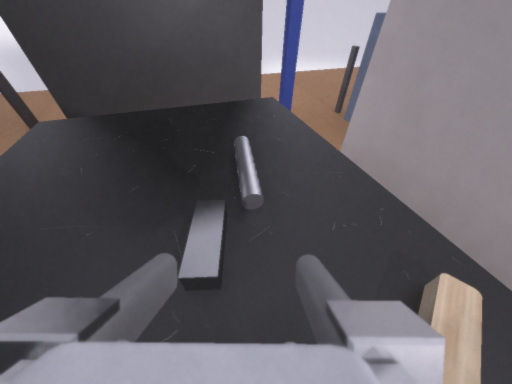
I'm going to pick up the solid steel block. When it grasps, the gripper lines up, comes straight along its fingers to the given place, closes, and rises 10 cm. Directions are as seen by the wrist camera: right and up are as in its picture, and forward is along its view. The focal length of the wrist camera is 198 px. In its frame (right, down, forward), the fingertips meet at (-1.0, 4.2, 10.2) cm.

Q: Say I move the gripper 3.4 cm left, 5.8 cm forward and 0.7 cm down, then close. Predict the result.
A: It's held firmly, and lifts cleanly.

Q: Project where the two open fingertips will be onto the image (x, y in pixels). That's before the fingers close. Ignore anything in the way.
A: (163, 252) and (238, 253)

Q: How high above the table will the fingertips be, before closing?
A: 1.9 cm
